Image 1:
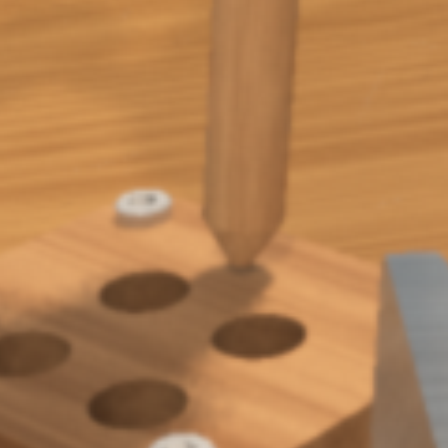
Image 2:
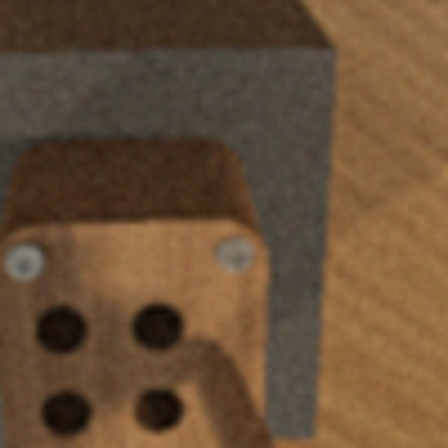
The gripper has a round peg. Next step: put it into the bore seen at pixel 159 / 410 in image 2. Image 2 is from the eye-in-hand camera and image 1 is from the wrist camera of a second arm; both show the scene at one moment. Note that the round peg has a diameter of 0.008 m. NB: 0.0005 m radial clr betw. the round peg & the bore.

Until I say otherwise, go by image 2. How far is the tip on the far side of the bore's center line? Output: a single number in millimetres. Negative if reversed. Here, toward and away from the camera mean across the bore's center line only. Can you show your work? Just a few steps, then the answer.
Image 2: tip at (209, 358), bore at (159, 410)
Image 1: tip at (240, 263), bore at (259, 336)
Let g be the gap along the axis, d the offset away from image 2's camera, and s the offset to the right in image 2
s ≈ 9.2 mm
In image 2 it looks -7.9 mm out along the axis: 0.5 g + 0.87 d - 0.04 s = -7.9
In image 1 it looks 7.3 mm out along the axis: 0.88 g - 0.31 d + 0.36 s = 7.3
Solving: g = 1.2 mm, d = -9.4 mm
Answer: -9.4
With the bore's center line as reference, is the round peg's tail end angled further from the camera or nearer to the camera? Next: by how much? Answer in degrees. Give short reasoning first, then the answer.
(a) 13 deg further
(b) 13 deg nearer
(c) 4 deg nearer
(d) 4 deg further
If it were straight, the round peg would be seen about 28° from end-on
It's seen about 32° from end-on
Its tail end leans 32 - 28 = 4° further from the camera, so its tip points nearer to the camera
Answer: d
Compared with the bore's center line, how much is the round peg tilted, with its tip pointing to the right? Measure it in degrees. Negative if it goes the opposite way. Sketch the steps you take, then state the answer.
Tip at (209, 358)
20 mm back along its center line: (236, 423)
If it were straight, that would be at (218, 419)
The difference has a component of 17.3 px to the right
At about 6.63 px/mm, that's 17.3 / 6.63 = 2.6 mm
Its tail end leans asin(2.6 / 20) = 7° that way, so its tip points to the left
Answer: -7
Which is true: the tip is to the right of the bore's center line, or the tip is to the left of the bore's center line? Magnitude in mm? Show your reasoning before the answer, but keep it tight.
Tip at (209, 358), bore at (159, 410)
Gap along the axis ≈ 1.3 mm
Pushed straight in, it lands at (208, 354)
Its miss has a component of 55.4 px to the right
Scale that way ≈ 6.0 px/mm
Offset = 55.4 / 6.0 = 9.2 mm
Answer: right, 9.2 mm
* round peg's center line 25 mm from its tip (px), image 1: (254, 14)
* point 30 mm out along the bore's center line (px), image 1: (233, 29)
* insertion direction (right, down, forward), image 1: [0.06, 0.85, 0.52]
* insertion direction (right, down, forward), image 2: [-0.13, -0.56, 0.82]
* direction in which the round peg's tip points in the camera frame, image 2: [-0.26, -0.59, 0.76]
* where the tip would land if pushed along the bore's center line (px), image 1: (241, 274)
